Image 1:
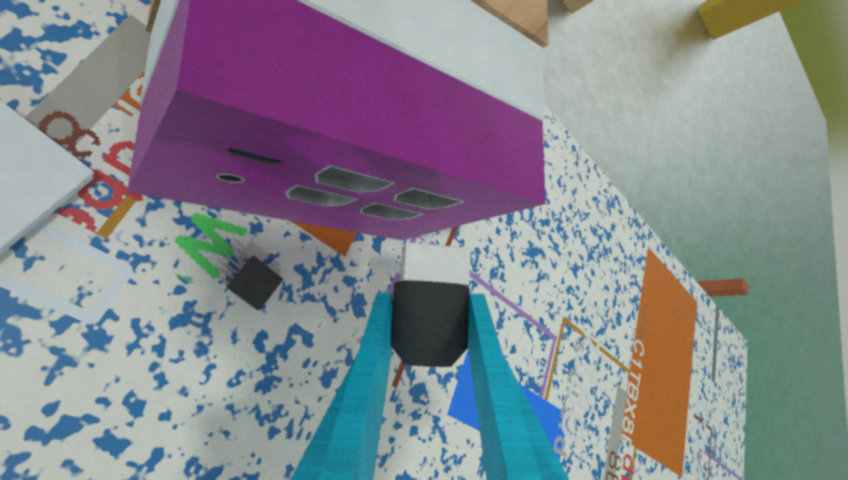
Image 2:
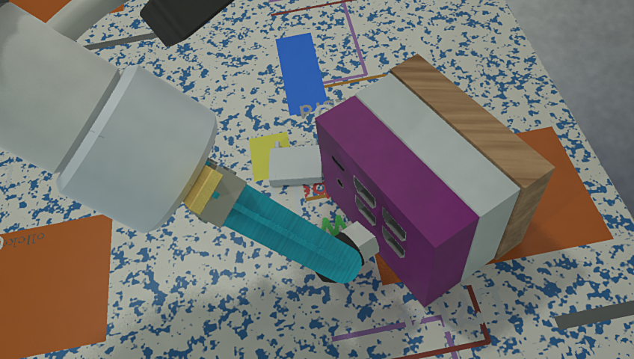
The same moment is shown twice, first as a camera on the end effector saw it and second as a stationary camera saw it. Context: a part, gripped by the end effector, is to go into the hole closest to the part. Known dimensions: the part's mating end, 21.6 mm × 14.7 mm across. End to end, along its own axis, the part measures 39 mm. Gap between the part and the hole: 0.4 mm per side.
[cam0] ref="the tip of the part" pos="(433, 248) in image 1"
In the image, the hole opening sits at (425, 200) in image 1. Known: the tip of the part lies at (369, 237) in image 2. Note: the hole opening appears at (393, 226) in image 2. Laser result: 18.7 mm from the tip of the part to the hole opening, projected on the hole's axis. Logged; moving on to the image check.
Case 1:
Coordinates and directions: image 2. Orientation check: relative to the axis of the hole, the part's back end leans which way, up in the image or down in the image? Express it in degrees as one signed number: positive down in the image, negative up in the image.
-1

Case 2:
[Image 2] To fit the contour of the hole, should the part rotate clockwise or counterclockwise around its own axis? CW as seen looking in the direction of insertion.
clockwise

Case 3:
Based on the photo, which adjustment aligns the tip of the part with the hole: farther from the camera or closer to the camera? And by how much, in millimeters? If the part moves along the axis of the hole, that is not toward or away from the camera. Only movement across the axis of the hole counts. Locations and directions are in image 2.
farther, 5.1 mm

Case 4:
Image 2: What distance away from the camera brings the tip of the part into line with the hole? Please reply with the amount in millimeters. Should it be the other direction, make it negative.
5.1

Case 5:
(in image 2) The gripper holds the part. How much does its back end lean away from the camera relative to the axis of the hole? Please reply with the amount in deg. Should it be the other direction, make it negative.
2

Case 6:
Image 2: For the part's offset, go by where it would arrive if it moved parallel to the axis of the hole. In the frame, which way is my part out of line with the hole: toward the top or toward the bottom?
top

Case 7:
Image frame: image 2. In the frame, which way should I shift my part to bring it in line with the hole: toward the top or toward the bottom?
bottom
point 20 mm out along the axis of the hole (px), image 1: (423, 254)
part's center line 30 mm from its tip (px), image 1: (429, 338)
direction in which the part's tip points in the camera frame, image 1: [0.05, -0.98, 0.20]
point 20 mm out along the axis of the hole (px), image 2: (368, 243)
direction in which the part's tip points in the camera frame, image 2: [0.83, -0.51, 0.23]
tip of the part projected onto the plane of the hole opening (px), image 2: (393, 221)
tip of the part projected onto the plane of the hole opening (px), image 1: (434, 196)
